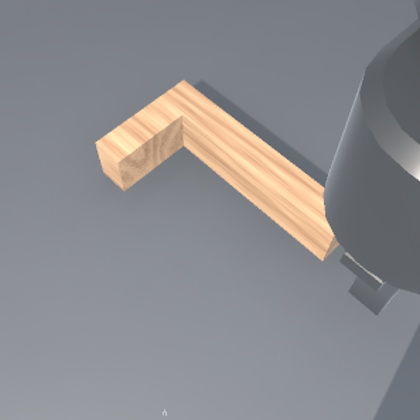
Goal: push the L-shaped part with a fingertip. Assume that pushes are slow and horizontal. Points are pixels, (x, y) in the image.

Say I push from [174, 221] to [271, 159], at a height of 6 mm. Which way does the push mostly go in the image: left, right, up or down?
right

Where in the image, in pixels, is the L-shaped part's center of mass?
[220, 160]

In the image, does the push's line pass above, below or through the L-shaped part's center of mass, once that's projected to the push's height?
Below it

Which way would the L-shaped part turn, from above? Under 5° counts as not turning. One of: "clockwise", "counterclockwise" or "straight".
counterclockwise
